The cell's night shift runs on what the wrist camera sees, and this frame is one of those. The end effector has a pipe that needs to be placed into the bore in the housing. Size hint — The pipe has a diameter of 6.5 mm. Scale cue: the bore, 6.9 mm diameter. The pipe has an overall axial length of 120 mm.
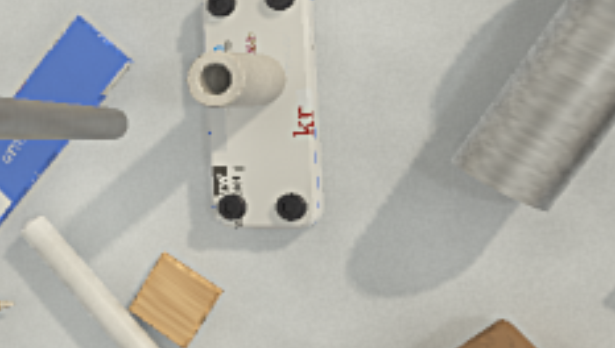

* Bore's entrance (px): (214, 79)
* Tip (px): (112, 123)
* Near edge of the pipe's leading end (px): (128, 123)
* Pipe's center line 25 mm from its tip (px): (74, 122)
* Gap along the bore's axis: 30 mm
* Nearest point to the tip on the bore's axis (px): (163, 78)
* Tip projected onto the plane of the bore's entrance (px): (166, 120)
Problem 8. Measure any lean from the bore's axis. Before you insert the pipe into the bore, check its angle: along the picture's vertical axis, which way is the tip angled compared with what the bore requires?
Down
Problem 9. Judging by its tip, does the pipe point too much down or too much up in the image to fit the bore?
down
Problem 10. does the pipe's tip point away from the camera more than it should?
yes
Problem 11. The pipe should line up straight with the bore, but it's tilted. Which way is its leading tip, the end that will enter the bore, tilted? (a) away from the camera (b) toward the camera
a
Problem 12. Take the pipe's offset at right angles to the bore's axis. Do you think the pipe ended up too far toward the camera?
No
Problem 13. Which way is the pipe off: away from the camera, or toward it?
away
